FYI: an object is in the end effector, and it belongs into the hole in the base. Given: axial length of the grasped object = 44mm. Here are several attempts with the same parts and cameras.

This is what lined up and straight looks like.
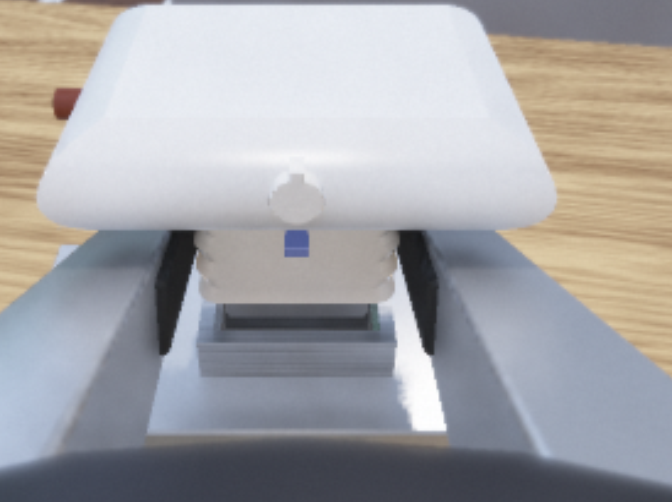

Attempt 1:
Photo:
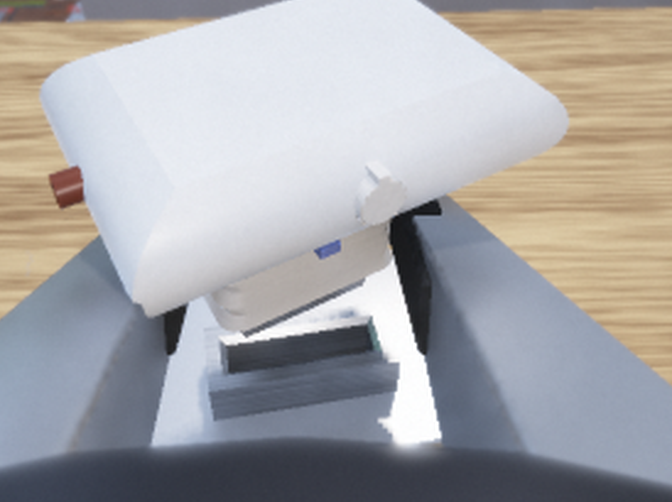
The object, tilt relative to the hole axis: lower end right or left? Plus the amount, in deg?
0 degrees

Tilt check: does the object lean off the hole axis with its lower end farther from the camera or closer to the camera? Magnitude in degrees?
0 degrees

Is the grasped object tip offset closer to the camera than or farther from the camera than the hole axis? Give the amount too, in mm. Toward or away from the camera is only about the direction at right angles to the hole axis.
2.2 mm farther

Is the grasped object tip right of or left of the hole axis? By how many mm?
0.5 mm right

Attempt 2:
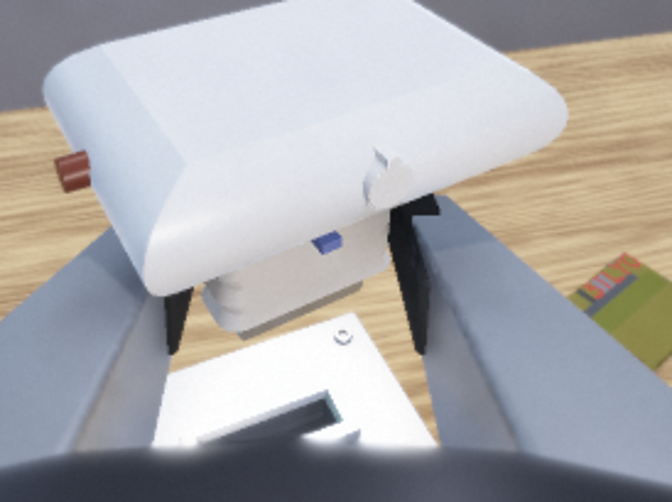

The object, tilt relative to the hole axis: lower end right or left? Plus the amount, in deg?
0 degrees

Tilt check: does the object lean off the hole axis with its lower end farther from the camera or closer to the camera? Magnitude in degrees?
1 degree closer

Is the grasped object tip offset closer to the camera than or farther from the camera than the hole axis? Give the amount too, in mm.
2.3 mm farther

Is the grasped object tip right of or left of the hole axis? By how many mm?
4.6 mm right

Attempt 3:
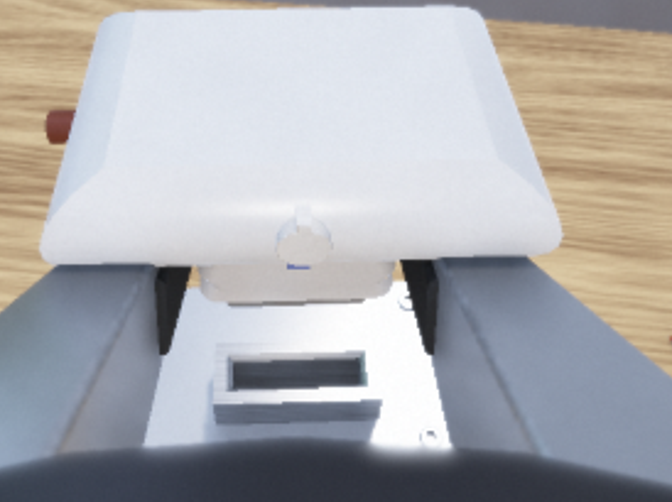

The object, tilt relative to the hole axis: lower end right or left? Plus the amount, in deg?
0 degrees

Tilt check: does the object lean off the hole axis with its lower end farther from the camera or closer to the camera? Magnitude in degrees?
0 degrees

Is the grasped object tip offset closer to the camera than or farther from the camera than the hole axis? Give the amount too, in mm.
0.5 mm closer

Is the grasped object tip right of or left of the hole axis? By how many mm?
0.3 mm left

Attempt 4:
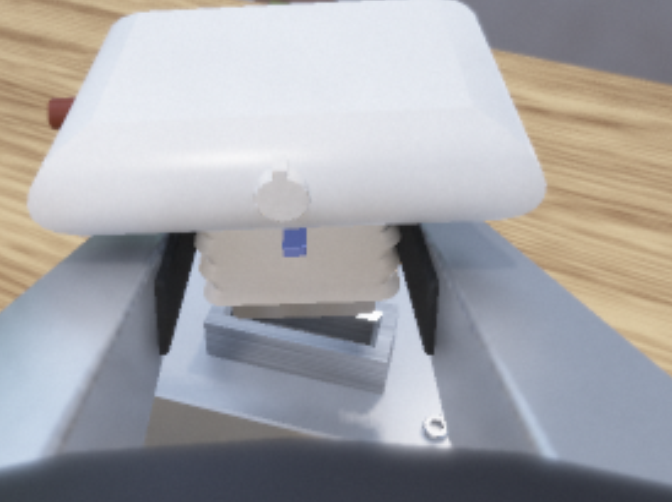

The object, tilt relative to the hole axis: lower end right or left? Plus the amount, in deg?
4 degrees right

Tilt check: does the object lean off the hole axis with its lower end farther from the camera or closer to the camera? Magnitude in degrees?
0 degrees

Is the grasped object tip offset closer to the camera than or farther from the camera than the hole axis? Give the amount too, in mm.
4.0 mm closer

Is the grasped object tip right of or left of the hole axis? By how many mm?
0.2 mm right

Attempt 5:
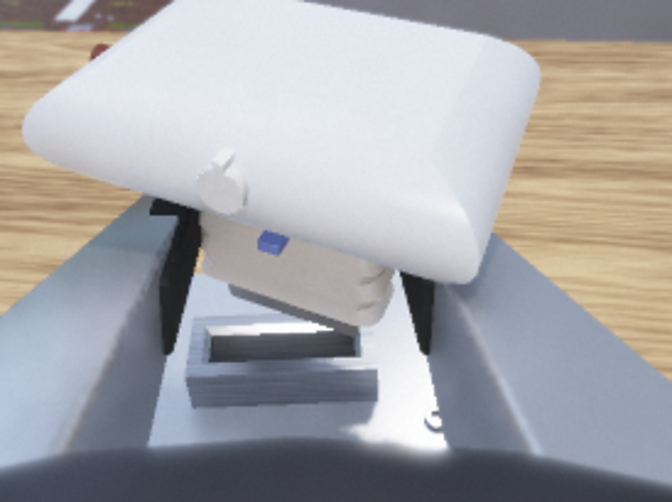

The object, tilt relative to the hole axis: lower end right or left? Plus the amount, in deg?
4 degrees left

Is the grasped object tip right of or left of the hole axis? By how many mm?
2.8 mm right

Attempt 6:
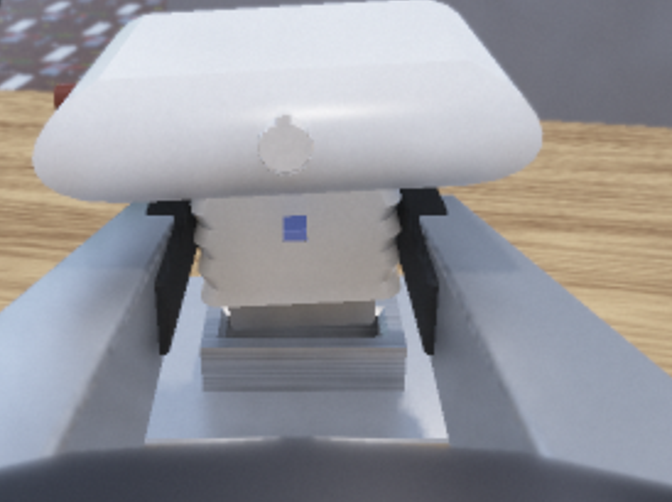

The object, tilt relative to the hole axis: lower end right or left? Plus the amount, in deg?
3 degrees right

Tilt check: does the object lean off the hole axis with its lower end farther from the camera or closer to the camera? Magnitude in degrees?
0 degrees

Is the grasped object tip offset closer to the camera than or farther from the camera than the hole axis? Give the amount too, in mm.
0.5 mm closer

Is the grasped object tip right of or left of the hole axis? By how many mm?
0.0 mm

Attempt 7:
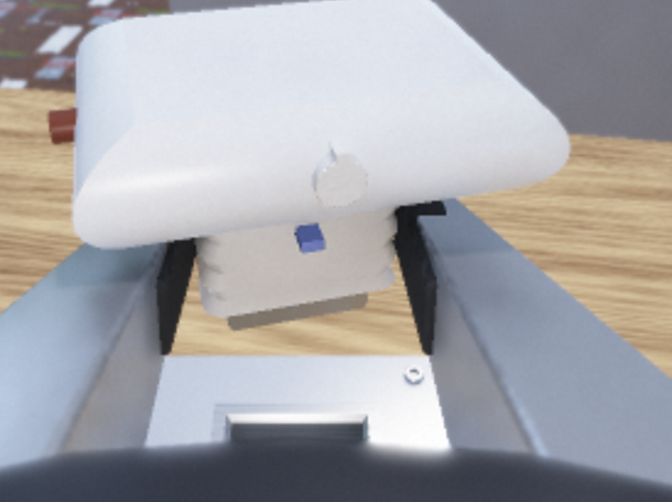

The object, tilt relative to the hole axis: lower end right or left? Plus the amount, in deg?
0 degrees

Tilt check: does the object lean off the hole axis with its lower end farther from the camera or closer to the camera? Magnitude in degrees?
0 degrees

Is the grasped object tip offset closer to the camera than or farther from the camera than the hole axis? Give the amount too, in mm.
0.2 mm closer

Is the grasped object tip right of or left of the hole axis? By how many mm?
0.0 mm
